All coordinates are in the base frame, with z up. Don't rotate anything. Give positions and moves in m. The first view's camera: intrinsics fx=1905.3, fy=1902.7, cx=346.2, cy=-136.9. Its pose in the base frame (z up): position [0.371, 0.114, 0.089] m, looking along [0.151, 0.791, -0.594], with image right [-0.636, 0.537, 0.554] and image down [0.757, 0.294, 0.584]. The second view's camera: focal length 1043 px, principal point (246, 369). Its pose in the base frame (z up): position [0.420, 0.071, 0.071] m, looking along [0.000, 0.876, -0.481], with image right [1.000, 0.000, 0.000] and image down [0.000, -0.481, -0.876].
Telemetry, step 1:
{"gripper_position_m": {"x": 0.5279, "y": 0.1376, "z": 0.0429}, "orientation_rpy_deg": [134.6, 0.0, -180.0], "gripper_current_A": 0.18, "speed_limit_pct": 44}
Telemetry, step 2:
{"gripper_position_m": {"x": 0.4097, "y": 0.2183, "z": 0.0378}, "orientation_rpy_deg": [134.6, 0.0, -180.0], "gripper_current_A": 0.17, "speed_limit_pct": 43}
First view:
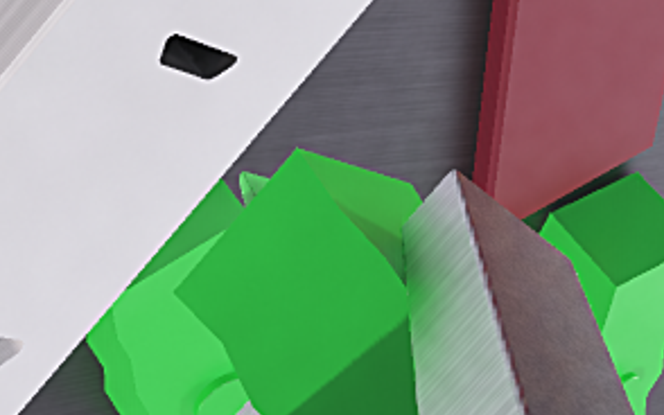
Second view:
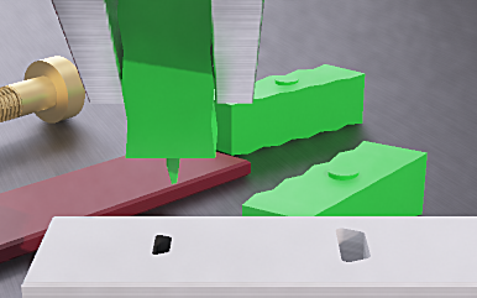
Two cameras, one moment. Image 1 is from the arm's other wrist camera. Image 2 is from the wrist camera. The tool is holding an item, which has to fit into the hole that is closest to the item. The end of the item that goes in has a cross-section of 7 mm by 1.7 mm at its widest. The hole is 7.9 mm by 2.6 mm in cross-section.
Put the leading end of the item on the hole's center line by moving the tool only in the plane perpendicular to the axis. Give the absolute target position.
{"x": 0.4075, "y": 0.2182, "z": 0.0378}

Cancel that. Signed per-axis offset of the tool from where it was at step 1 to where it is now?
{"x": -0.1182, "y": 0.0807, "z": -0.0051}
